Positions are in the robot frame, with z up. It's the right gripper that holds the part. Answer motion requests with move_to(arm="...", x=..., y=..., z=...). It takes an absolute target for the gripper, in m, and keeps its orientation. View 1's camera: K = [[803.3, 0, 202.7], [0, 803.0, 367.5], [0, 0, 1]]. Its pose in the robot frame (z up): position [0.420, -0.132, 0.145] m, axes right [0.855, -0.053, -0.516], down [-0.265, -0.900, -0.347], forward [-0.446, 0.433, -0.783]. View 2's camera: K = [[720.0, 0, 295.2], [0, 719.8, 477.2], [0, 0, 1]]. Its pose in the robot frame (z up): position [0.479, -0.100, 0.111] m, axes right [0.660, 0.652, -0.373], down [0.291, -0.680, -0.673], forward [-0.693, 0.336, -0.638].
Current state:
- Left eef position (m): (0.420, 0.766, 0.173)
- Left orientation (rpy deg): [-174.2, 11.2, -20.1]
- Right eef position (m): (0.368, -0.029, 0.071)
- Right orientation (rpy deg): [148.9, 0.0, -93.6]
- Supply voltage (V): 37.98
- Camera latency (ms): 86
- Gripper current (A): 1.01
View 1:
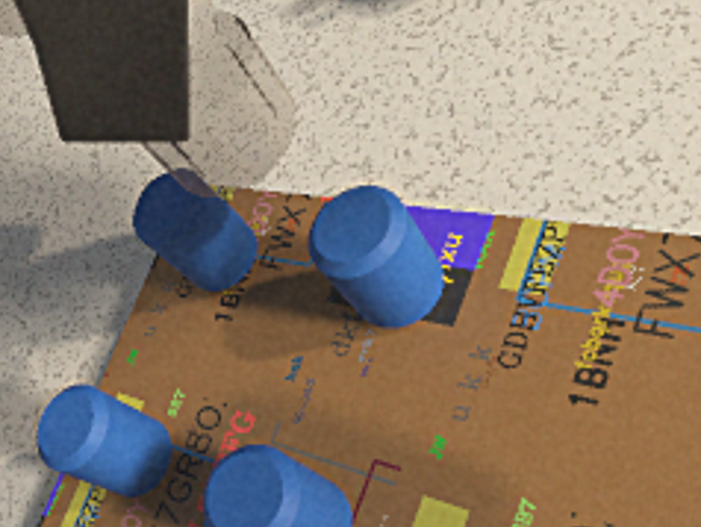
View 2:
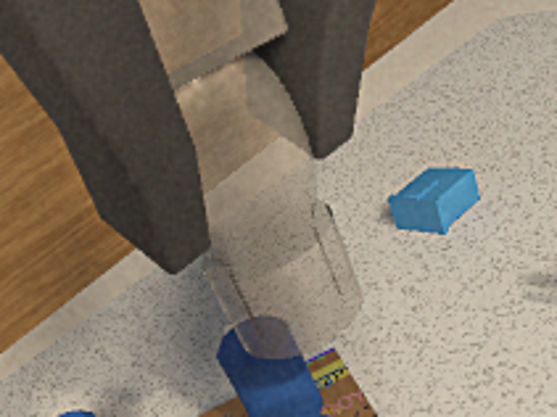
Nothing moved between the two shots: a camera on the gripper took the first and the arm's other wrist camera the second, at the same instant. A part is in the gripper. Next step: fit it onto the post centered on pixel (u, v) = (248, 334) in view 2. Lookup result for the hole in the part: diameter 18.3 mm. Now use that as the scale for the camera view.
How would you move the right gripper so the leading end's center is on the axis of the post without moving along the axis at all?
move_to(arm="right", x=0.348, y=-0.031, z=0.071)

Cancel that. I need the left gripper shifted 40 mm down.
move_to(arm="left", x=0.420, y=0.766, z=0.133)

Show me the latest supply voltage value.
37.98 V
